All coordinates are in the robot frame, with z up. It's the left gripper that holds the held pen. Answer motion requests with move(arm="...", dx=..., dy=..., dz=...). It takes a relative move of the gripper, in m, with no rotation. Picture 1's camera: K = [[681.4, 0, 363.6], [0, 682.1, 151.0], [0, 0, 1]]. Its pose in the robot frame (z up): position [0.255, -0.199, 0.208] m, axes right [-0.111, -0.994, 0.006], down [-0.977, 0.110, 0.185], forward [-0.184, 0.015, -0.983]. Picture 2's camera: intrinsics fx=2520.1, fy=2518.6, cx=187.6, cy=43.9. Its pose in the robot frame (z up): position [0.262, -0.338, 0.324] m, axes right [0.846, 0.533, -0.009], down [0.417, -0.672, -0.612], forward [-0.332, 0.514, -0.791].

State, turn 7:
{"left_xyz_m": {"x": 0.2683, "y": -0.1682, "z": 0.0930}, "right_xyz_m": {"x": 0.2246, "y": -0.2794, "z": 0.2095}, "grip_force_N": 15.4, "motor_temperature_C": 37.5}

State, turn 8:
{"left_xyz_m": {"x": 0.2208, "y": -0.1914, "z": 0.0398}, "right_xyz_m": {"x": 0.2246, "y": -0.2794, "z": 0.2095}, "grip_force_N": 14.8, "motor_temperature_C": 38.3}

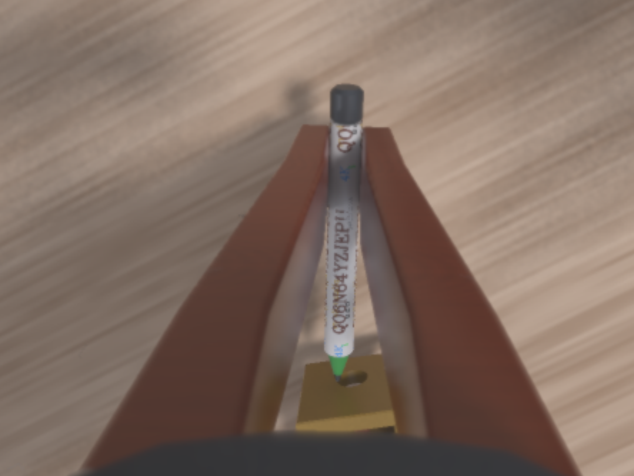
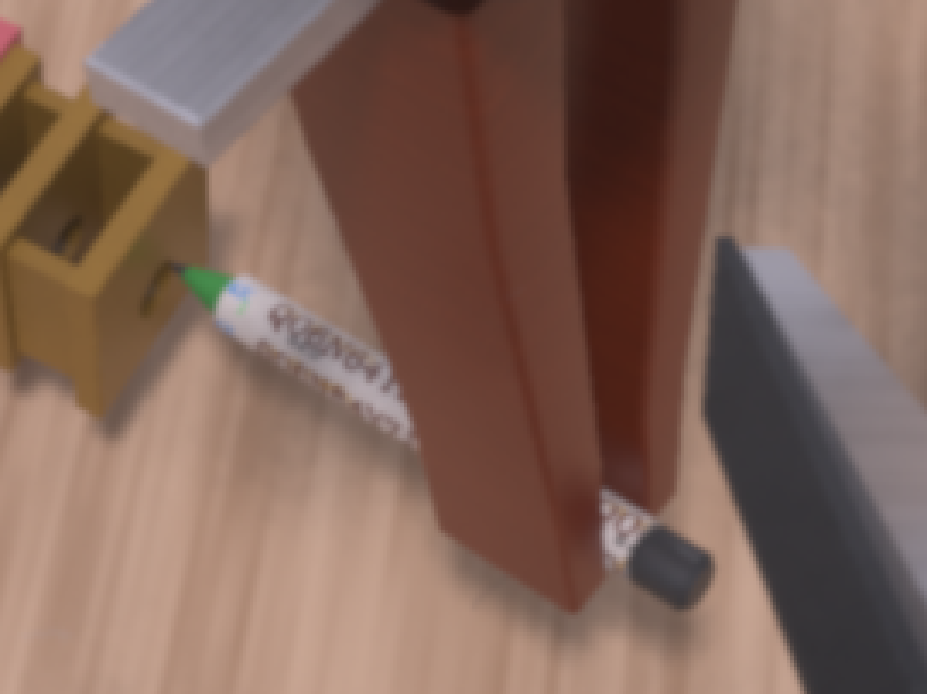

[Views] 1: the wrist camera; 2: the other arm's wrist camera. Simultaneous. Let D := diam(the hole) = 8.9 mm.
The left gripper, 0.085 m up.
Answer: move(arm="left", dx=0.0000, dy=0.0000, dz=0.0850)
